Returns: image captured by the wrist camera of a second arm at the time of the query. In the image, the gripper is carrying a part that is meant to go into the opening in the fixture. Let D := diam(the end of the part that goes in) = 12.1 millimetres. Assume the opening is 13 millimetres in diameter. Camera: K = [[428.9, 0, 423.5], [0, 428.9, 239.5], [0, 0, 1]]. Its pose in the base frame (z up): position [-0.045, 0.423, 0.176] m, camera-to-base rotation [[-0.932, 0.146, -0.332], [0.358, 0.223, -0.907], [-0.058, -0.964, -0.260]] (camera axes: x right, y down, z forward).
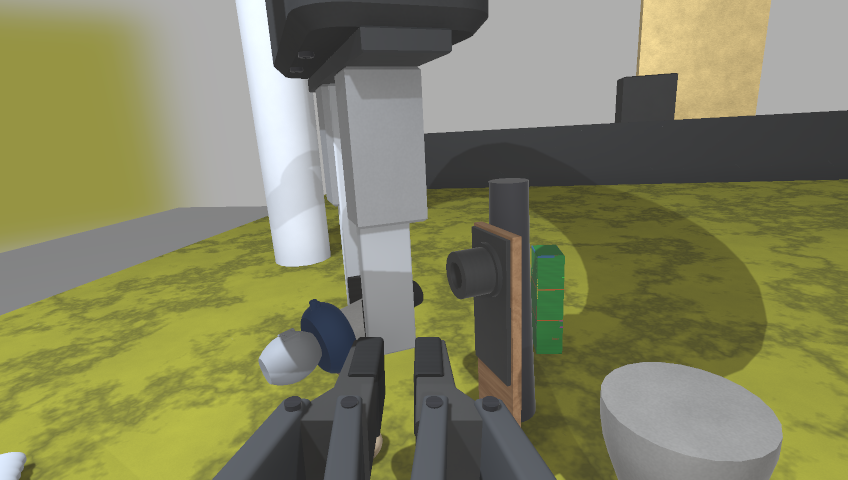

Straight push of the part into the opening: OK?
No. Swing the part's tail end 14 degrees up in the image and 15 degrees away from the camera, pivoting on its tip. Shift the part 3.7 mm up in the image and 3.8 mm away from the camera. Then guide it straight in.

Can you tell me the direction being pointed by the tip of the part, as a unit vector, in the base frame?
[-0.94, -0.33, 0.13]

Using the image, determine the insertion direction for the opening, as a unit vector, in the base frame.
[-1.00, 0.00, 0.00]

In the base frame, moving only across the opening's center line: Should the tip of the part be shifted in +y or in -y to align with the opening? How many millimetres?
-y, 4.9 mm

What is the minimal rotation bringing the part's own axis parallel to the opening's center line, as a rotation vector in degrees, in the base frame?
[0, -7, -19]

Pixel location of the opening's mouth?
(455, 275)

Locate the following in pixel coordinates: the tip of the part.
(415, 291)

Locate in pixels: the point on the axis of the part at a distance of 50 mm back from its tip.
(317, 343)

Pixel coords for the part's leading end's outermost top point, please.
(410, 280)

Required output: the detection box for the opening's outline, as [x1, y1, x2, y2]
[450, 262, 461, 288]

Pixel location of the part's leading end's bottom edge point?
(420, 303)

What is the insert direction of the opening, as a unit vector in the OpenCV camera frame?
[0.93, -0.15, 0.33]

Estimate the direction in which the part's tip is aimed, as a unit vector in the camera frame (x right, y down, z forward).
[0.75, -0.33, 0.58]

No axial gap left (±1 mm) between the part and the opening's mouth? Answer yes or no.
no

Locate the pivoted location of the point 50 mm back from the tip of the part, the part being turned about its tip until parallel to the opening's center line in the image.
(302, 313)

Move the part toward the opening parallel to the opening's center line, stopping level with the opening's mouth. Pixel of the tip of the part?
(460, 282)

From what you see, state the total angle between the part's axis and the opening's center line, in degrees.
21 degrees
